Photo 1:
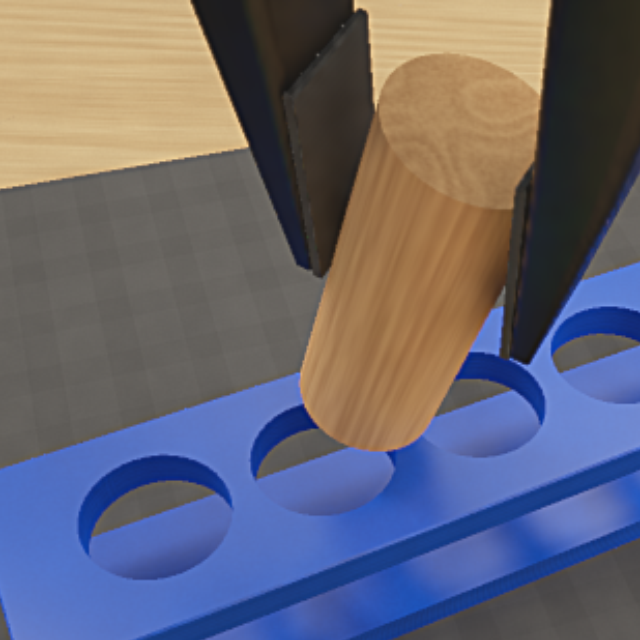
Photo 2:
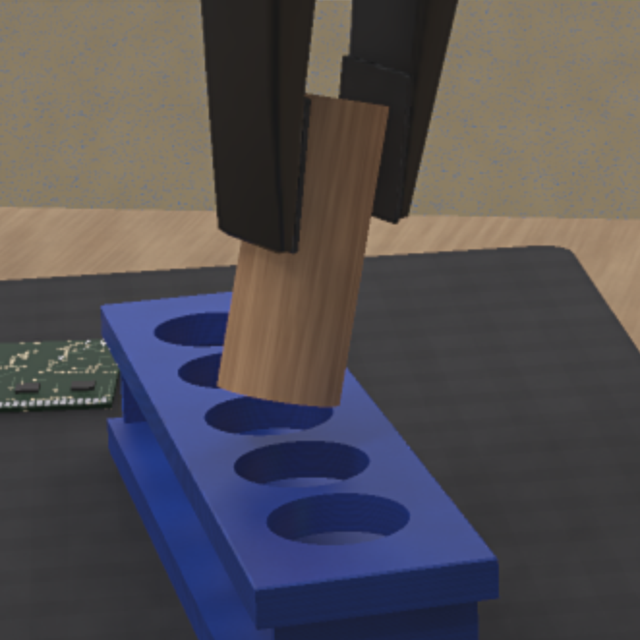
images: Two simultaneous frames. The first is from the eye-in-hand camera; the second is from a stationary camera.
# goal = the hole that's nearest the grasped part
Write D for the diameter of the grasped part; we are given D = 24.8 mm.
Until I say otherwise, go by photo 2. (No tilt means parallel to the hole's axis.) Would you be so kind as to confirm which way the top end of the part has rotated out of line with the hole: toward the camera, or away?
Away
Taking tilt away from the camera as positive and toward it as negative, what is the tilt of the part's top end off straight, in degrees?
+12°
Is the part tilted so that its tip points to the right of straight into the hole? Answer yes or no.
no
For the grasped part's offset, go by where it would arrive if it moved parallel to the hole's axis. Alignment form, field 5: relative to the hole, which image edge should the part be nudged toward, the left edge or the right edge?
Right edge
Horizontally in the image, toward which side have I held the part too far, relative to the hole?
The left.
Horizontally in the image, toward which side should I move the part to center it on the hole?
The right.
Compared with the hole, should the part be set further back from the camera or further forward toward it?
Further forward
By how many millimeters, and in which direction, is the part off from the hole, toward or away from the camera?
10 mm away from the camera
